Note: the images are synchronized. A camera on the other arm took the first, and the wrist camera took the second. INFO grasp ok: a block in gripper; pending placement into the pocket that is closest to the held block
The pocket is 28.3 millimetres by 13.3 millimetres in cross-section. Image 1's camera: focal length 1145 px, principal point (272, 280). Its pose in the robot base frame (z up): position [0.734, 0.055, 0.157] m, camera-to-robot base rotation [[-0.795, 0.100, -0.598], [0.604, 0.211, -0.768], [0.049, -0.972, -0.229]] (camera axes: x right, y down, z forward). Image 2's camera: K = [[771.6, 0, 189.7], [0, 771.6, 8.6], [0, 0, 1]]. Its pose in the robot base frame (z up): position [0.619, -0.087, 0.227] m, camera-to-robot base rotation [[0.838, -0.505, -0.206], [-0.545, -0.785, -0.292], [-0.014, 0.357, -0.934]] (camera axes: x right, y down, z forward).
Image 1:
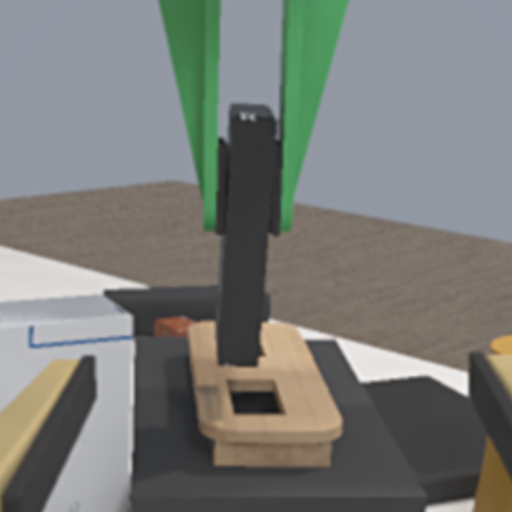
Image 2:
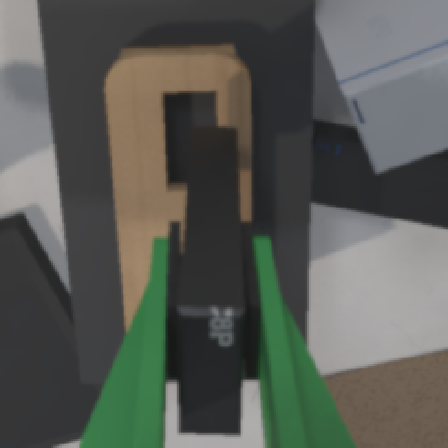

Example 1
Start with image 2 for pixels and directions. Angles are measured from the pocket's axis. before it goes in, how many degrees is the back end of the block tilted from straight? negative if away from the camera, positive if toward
+2°
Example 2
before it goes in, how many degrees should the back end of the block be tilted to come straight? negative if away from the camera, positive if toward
-2°
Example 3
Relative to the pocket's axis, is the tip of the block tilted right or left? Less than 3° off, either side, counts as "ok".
ok
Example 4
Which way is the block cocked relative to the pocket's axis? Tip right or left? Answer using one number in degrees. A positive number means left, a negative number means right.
-1
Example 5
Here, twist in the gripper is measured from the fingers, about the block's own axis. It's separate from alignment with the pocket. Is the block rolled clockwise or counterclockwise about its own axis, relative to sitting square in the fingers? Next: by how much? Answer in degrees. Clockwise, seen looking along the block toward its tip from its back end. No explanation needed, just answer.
0°
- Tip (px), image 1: (235, 351)
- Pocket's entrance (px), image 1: (255, 396)
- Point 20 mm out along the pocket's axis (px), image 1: (258, 322)
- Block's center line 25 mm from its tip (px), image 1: (242, 257)
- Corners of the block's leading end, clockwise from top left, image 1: (217, 335), (250, 337), (255, 367), (219, 366)
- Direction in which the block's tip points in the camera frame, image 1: [-0.08, 0.96, 0.26]
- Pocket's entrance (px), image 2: (191, 142)
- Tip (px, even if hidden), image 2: (213, 173)
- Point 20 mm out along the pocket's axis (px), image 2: (189, 188)
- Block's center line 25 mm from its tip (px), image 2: (212, 237)
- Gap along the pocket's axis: 12 mm
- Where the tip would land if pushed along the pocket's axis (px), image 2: (212, 147)
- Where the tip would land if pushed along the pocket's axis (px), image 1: (233, 394)
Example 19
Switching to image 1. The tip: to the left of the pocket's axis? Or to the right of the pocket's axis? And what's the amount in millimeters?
6 mm left
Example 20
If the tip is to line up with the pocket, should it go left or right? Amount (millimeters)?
6 mm right
